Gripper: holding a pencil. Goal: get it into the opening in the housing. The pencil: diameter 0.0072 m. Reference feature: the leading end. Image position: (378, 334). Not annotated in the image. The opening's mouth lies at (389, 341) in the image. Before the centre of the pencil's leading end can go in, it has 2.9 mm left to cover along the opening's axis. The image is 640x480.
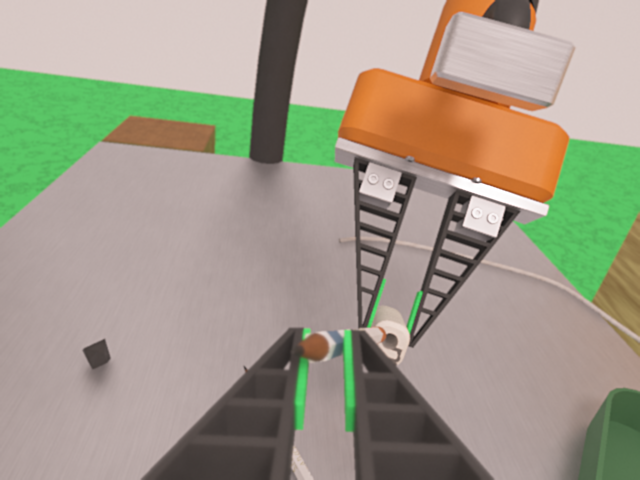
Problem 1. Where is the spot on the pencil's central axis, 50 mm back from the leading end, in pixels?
(360, 338)

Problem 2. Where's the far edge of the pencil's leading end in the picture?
(379, 340)

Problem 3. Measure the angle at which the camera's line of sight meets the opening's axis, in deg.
16°

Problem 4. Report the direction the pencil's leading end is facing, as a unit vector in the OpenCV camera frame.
[0.25, 0.17, 0.95]

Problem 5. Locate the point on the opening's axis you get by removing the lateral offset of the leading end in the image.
(390, 343)

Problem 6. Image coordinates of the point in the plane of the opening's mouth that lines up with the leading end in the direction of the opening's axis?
(378, 333)

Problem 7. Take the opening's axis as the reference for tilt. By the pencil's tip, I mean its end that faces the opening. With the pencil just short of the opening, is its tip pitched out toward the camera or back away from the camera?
Back away from the camera

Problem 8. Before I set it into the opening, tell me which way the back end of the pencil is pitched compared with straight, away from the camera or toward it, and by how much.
Toward the camera by 14°

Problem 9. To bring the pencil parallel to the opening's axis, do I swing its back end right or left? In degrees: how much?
right, 7°

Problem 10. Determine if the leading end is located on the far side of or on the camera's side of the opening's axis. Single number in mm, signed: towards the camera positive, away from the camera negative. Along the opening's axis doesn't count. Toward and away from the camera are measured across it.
4.8

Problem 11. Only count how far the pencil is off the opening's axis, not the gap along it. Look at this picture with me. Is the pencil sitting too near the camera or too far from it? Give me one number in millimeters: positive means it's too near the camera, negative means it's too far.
+4.8 mm
